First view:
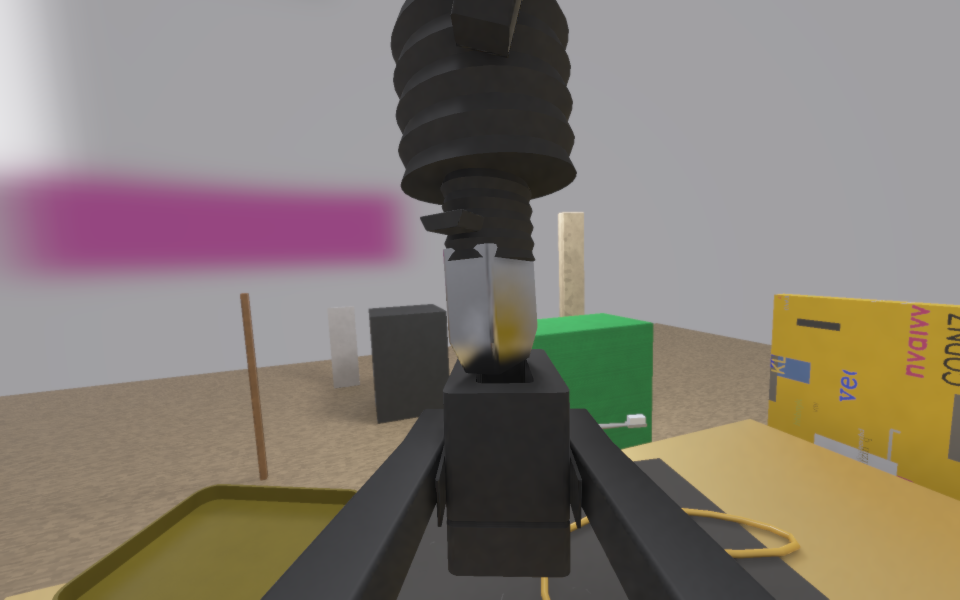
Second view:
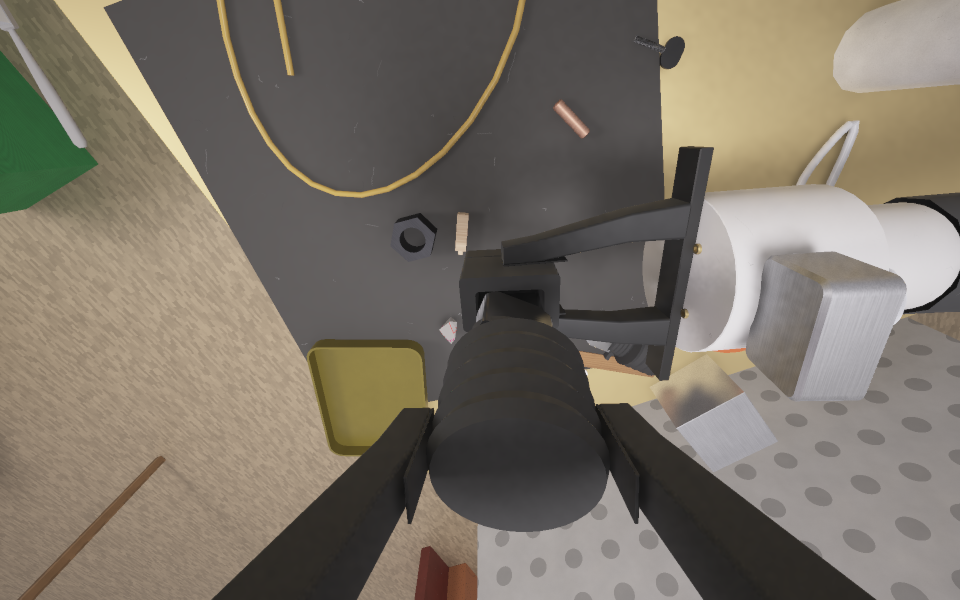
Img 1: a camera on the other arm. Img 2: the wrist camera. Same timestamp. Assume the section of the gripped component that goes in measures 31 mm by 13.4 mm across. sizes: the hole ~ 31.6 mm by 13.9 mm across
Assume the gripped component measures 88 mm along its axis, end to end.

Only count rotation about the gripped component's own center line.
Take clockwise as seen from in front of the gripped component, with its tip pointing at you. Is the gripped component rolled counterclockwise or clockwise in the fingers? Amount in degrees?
25° counterclockwise
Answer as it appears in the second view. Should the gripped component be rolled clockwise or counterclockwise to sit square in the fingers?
Counterclockwise
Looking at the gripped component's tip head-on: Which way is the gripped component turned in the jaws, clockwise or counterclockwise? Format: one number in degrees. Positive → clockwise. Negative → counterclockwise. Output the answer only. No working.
-25
